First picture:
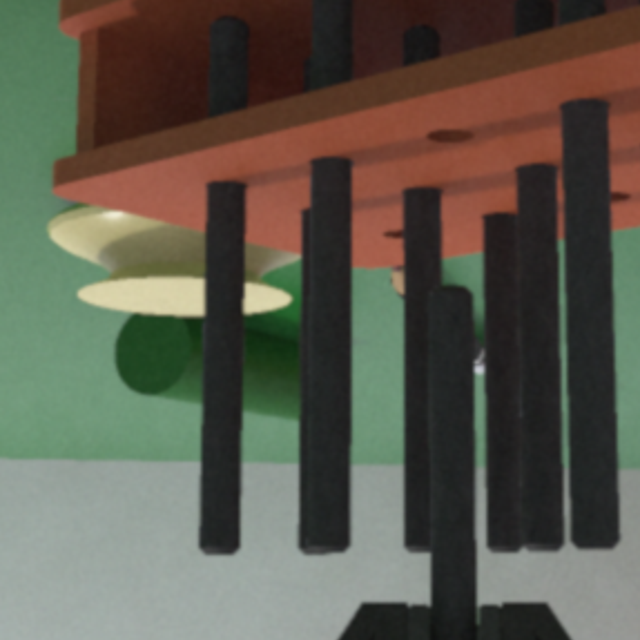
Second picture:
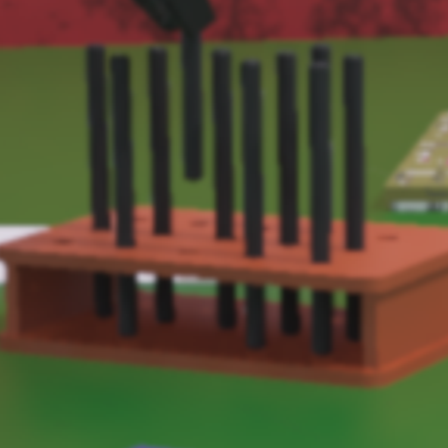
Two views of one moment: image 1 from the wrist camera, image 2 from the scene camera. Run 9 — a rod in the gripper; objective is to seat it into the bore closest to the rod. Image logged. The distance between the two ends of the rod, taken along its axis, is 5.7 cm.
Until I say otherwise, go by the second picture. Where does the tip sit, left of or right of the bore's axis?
Right
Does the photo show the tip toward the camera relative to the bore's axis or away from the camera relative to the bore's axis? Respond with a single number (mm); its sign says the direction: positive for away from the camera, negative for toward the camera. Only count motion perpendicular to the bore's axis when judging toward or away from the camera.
0.5
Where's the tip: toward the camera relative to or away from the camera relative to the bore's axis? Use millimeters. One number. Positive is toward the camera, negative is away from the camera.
-0.5
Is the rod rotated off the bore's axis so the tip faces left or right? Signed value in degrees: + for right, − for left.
-1
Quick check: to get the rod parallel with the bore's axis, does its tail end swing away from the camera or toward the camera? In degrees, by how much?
0°
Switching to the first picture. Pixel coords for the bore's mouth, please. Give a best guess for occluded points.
(450, 136)
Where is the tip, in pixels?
(451, 287)
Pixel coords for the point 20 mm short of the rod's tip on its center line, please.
(453, 501)
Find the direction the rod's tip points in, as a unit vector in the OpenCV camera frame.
[-0.01, -0.99, 0.16]
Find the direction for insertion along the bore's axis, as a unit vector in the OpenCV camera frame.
[-0.01, -0.98, 0.17]
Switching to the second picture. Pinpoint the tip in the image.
(193, 180)
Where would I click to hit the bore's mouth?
(189, 251)
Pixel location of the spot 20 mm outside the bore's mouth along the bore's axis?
(186, 152)
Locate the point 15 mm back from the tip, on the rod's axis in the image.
(192, 104)
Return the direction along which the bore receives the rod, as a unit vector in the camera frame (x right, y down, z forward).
[0.02, 0.96, 0.27]
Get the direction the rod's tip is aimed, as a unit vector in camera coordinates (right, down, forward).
[0.01, 0.96, 0.27]
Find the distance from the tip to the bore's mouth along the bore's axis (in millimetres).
14.3
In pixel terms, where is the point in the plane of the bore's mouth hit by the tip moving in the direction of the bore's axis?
(195, 251)
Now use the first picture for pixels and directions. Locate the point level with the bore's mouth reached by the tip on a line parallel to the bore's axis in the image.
(450, 140)
